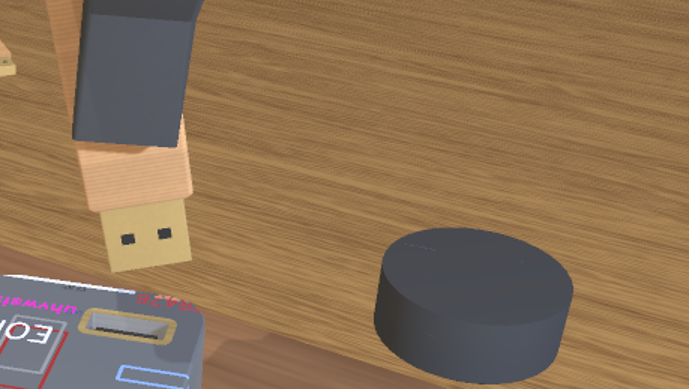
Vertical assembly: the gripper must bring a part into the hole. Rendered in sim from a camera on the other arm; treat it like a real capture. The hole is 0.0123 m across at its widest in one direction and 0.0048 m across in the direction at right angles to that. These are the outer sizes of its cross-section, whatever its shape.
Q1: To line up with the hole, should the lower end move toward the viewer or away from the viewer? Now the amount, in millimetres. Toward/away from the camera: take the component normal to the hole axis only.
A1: 0.2 mm away

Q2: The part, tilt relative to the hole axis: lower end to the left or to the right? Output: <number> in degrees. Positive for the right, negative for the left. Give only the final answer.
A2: 9

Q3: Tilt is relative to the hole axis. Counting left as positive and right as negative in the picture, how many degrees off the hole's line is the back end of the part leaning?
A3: 9°

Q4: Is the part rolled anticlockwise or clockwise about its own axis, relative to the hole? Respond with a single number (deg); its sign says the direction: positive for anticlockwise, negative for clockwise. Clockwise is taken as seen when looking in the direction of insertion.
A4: 16

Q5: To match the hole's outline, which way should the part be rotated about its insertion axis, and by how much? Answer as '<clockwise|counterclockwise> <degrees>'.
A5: clockwise 16

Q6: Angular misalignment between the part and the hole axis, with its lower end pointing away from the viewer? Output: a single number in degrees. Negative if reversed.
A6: 5

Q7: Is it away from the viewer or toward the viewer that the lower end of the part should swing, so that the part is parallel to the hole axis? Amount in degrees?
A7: 5 degrees toward

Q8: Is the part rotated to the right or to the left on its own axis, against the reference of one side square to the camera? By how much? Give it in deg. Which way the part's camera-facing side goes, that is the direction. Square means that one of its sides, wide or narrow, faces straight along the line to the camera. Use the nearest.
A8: 1 degree left
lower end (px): [150, 259]
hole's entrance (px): [127, 326]
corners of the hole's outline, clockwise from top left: [92, 312], [169, 323], [163, 340], [84, 329]
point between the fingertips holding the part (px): [121, 117]
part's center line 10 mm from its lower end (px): [141, 202]
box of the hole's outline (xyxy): [84, 312, 169, 340]
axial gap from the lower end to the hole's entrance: 12.2 mm
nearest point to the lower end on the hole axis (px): [128, 257]
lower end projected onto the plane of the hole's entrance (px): [148, 327]
